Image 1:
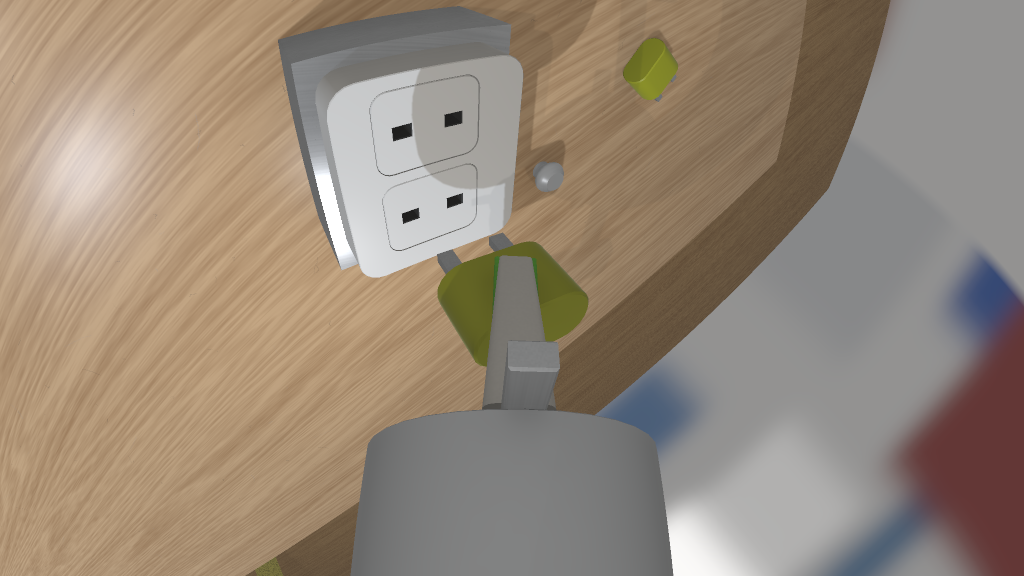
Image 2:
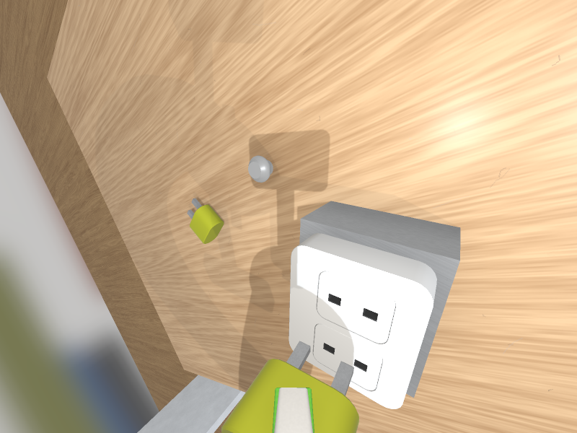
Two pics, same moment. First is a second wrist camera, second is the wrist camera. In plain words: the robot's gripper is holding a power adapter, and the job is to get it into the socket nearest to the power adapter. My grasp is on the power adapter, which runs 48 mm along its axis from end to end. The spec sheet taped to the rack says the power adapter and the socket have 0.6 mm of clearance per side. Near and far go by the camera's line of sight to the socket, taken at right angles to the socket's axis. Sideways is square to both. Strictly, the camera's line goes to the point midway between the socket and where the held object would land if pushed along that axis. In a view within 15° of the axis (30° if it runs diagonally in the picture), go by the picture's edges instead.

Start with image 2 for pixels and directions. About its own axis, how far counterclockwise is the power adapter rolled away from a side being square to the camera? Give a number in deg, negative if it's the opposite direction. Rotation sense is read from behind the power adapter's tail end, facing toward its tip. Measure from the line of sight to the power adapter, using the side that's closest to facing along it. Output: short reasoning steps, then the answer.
Across its tip, its midline runs from (299, 342) to (354, 369)
Square to the camera, that would run from (300, 338) to (352, 373)
So it's rolled about 13° counterclockwise
=> 13
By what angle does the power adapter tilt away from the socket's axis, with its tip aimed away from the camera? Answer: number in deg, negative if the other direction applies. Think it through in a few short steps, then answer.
Tip at (325, 355)
10 mm back along its center line: (316, 373)
If it were straight, that would be at (315, 371)
The difference has a component of 0.5 px away from the camera
At about 1.3 px/mm, that's 0.5 / 1.3 = 0.4 mm
Its tail end leans asin(0.4 / 10) = 2° that way, so its tip points toward the camera
=> -2
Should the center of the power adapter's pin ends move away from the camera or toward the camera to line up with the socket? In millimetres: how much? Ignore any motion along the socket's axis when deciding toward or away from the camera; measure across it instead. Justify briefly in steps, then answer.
Image 2: tip at (325, 355), socket at (351, 306)
Image 1: tip at (470, 246), socket at (433, 208)
Let g be the gap along the axis, d the offset away from image 2's camera, and s the offset to the right in image 2
s ≈ 1.2 mm
In image 2 it looks 26.3 mm out along the axis: 0.68 g + 0.74 d = 26.3
In image 1 it looks 20.7 mm out along the axis: 0.68 g - 0.53 d - 0.5 s = 20.7
Solving: g = 34.4 mm, d = 3.9 mm
=> 3.9 mm toward
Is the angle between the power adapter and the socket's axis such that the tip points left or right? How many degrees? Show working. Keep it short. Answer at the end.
Tip at (325, 355)
10 mm back along its center line: (316, 373)
If it were straight, that would be at (315, 371)
The difference has a component of 1.8 px right
At about 2.41 px/mm, that's 1.8 / 2.41 = 0.7 mm
Its tail end leans asin(0.7 / 10) = 4° that way, so its tip points left
=> 4° left
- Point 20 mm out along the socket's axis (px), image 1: (453, 233)
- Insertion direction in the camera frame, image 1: [-0.55, -0.65, 0.53]
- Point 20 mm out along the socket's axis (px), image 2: (338, 329)
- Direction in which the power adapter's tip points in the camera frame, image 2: [0.49, -0.38, 0.79]
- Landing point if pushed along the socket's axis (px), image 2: (350, 312)
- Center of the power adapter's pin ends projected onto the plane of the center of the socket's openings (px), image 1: (432, 200)
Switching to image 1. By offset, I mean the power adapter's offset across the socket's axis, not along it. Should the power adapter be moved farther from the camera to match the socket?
Yes
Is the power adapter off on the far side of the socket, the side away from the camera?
No
